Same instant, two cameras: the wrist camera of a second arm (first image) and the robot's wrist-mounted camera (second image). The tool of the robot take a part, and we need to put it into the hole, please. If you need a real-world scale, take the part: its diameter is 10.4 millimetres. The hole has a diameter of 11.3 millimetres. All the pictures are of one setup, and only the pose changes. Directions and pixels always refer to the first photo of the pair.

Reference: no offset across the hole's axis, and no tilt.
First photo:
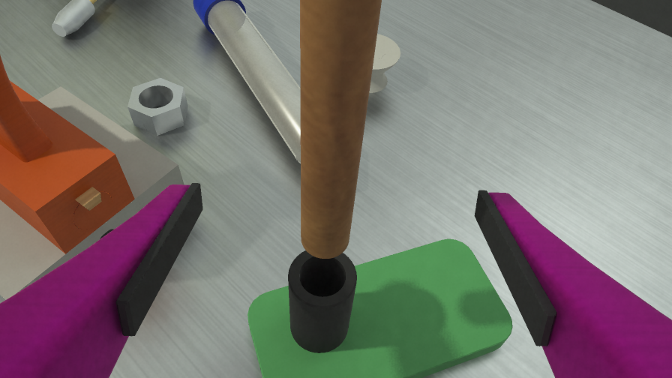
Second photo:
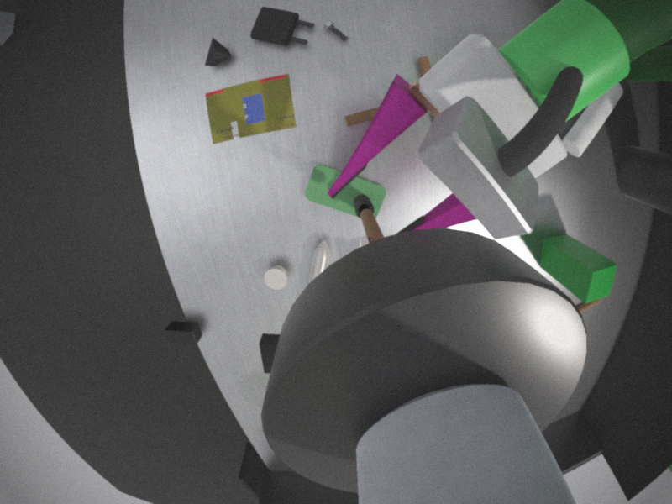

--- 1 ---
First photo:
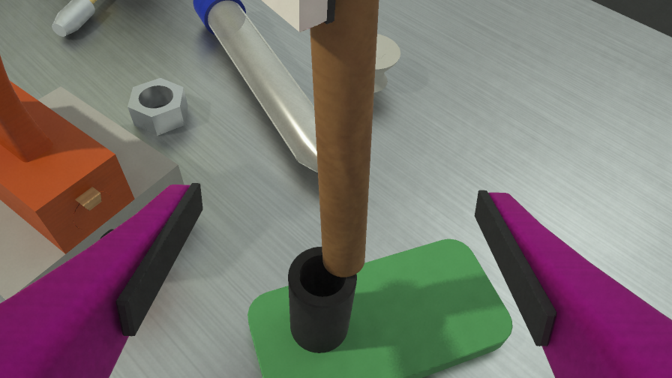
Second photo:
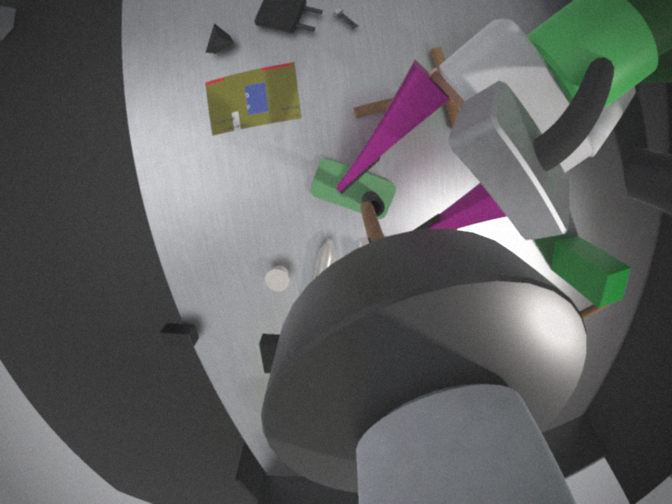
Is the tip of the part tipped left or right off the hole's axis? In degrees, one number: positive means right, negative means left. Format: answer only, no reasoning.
4
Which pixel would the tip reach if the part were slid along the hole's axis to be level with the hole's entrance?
(343, 260)
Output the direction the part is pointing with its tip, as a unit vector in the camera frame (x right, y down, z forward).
[0.01, 0.67, 0.74]

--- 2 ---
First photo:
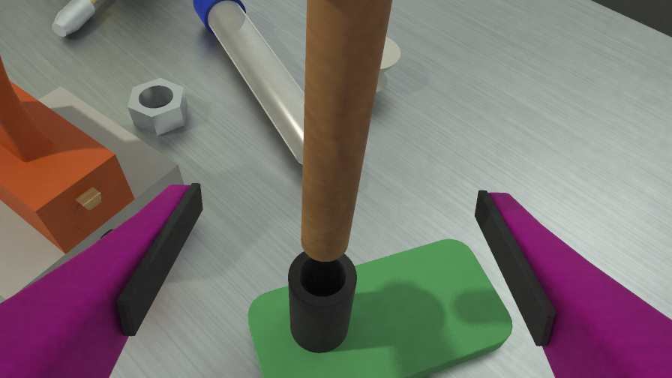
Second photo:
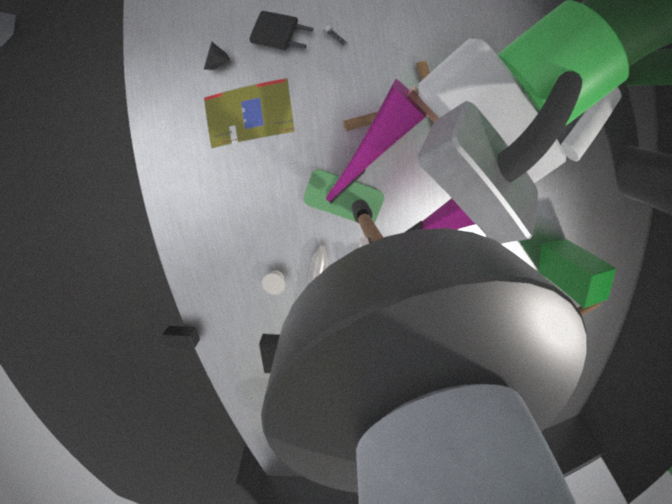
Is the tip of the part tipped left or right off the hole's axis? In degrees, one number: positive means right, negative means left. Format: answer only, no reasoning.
-1
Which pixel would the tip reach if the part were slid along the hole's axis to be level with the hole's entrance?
(322, 273)
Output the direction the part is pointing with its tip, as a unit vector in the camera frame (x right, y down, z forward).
[-0.07, 0.58, 0.81]

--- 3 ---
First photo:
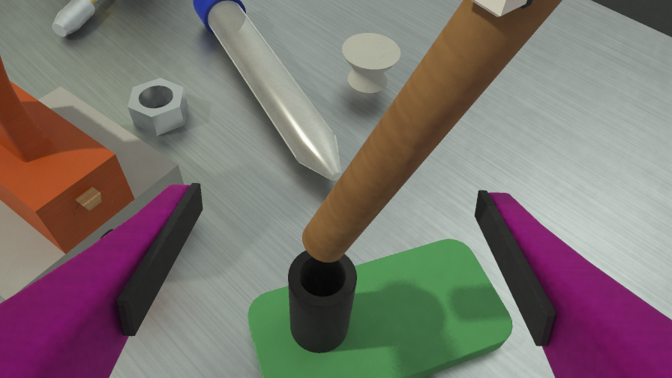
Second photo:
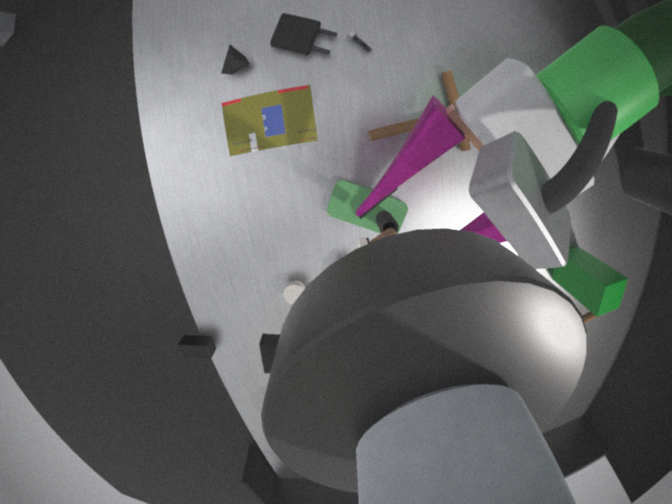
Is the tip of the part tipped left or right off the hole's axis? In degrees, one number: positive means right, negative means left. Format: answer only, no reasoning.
-21
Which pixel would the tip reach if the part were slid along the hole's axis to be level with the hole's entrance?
(322, 268)
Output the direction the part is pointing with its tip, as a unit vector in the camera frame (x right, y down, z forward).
[-0.40, 0.57, 0.71]
